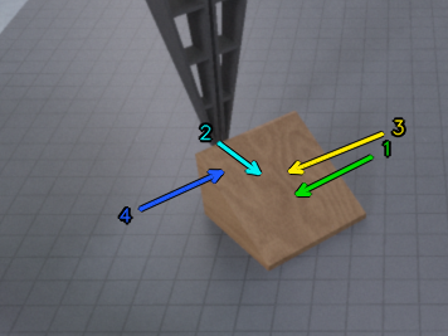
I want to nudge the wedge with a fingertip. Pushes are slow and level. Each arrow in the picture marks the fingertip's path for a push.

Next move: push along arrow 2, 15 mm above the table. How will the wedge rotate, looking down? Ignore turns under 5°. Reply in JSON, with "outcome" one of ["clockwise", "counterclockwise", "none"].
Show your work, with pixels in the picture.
The push goes from (219, 143) to (258, 173).
In the picture, it goes mostly right.
The center of mass is at (273, 188).
The push's line passes through the center of mass.
Pushing right, through the center of mass, slides it with almost no turn.
Answer: {"outcome": "none"}
